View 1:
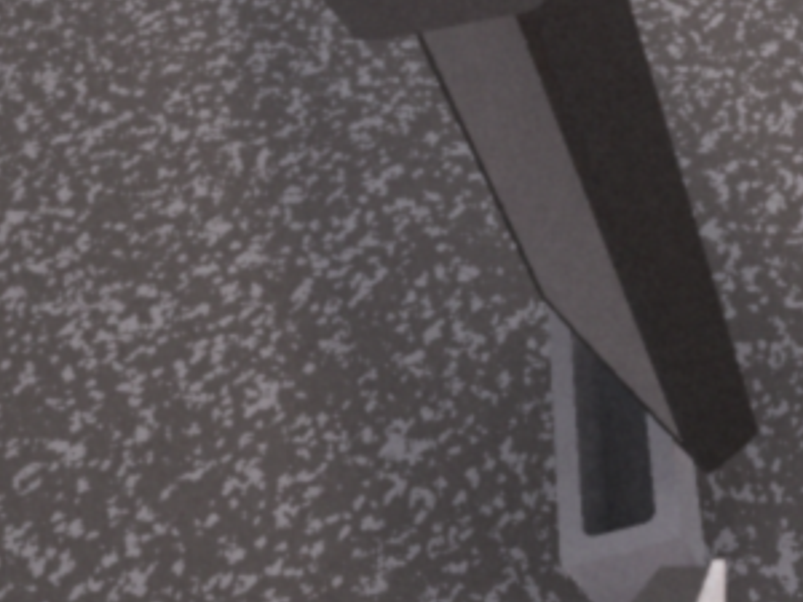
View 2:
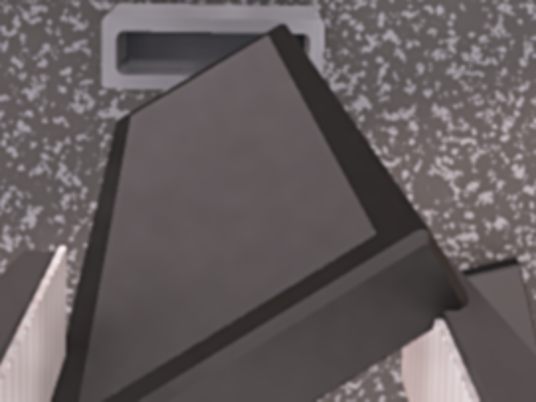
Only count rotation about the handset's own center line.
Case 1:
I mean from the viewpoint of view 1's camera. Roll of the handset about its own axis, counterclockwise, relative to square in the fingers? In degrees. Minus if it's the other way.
31

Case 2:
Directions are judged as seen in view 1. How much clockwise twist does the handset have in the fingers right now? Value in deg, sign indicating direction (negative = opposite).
-31

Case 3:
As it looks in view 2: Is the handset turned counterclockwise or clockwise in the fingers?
counterclockwise
